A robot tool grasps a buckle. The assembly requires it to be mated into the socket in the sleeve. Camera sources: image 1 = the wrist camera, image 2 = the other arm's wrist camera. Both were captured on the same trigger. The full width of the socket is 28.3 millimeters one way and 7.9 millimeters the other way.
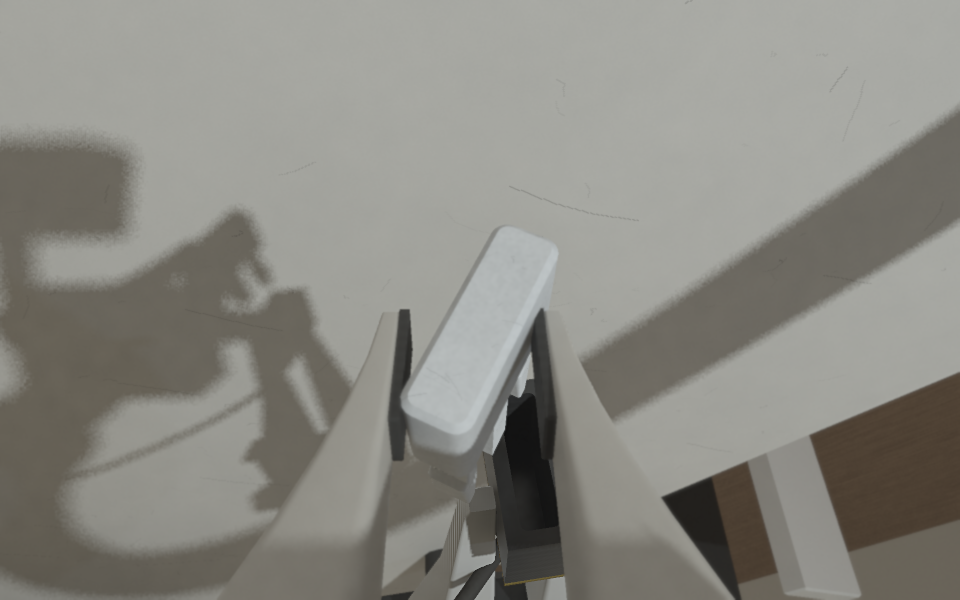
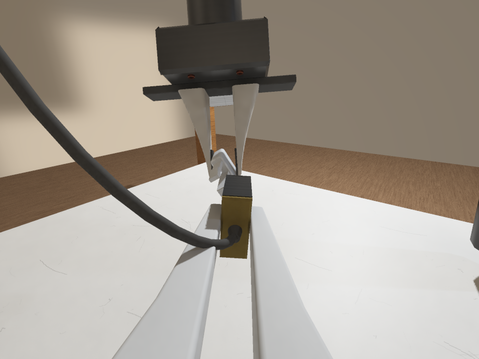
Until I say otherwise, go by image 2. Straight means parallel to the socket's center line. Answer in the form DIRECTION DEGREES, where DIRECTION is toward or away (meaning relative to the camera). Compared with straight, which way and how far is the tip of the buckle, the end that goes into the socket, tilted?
away 4
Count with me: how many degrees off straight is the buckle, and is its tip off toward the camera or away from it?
4 degrees, away from the camera.
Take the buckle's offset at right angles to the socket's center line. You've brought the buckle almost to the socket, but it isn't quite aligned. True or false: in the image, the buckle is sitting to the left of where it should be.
True
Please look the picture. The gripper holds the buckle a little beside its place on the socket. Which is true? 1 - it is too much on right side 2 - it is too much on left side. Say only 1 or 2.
2
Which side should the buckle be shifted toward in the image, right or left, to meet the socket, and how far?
Right, 9.3 mm
